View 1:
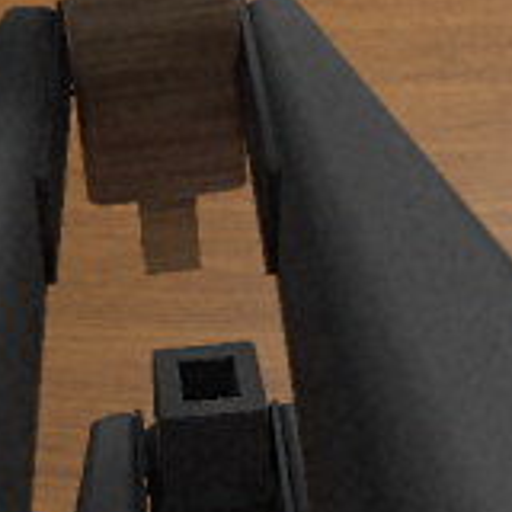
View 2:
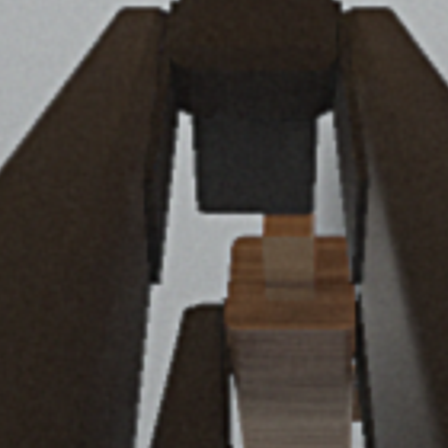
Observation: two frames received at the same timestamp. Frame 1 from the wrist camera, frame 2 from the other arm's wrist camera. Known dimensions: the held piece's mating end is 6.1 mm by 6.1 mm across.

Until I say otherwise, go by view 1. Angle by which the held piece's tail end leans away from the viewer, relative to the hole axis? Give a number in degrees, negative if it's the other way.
2
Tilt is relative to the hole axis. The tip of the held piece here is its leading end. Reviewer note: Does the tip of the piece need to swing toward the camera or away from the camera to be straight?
The tip needs to swing 2° away from the camera.
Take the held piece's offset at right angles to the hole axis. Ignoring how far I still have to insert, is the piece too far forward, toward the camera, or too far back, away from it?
It's too far back.
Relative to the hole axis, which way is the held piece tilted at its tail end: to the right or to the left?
left
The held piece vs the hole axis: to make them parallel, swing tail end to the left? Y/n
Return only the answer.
no
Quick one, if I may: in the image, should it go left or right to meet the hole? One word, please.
right
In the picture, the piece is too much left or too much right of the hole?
Too much left
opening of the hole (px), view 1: [208, 378]
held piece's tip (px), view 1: [170, 256]
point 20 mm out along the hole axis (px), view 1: [207, 254]
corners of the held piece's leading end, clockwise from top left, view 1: [141, 244], [194, 237], [201, 269], [146, 276]
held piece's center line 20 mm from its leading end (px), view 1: [157, 109]
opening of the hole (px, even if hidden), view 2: [257, 175]
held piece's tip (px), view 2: [288, 218]
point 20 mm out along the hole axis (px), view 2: [257, 284]
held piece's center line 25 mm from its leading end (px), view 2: [293, 326]
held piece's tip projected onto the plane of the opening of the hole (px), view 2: [289, 135]
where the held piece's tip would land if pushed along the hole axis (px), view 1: [173, 344]
